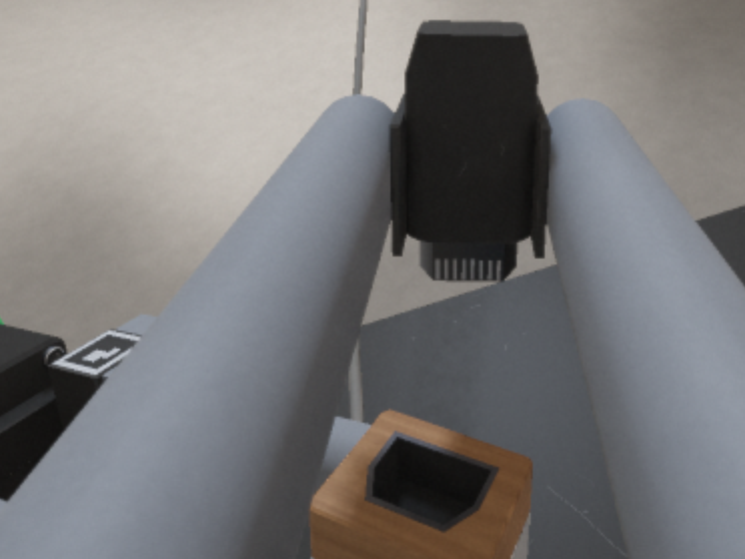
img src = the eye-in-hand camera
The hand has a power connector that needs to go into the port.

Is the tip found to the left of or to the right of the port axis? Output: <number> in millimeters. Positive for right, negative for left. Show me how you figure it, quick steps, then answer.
Tip at (468, 264), port at (425, 480)
Gap along the axis ≈ 26.5 mm
Pushed straight in, it lands at (464, 399)
Its miss has a component of 36.1 px right
Scale that way ≈ 6.07 px/mm
Offset = 36.1 / 6.07 = 5.9 mm
Answer: 5.9
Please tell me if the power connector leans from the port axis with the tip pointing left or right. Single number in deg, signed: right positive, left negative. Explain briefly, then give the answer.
Tip at (468, 264)
30 mm back along its center line: (471, 91)
If it were straight, that would be at (473, 90)
The difference has a component of 2.3 px left
At about 6.44 px/mm, that's 2.3 / 6.44 = 0.4 mm
Its tail end leans asin(0.4 / 30) = 1° that way, so its tip points right
Answer: 1
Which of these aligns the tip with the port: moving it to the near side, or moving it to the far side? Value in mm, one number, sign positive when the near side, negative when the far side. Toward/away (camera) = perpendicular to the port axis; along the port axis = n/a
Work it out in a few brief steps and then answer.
Tip at (468, 264), port at (425, 480)
Gap along the axis ≈ 26.5 mm
Pushed straight in, it lands at (464, 399)
Its miss has a component of 80.9 px to the far side
Scale that way ≈ 4.5 px/mm
Offset = 80.9 / 4.5 = 18.0 mm
Answer: 18.0
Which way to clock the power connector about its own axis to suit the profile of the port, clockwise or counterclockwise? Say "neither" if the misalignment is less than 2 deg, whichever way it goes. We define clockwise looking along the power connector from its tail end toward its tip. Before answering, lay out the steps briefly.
Across its tip, its midline runs from (420, 263) to (516, 265)
Matched to the port, that would run from (425, 254) to (513, 275)
So it's rolled about 23° counterclockwise
Answer: clockwise
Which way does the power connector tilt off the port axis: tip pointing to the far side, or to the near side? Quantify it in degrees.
far side, 1 deg
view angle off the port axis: 45 deg
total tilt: 1 deg
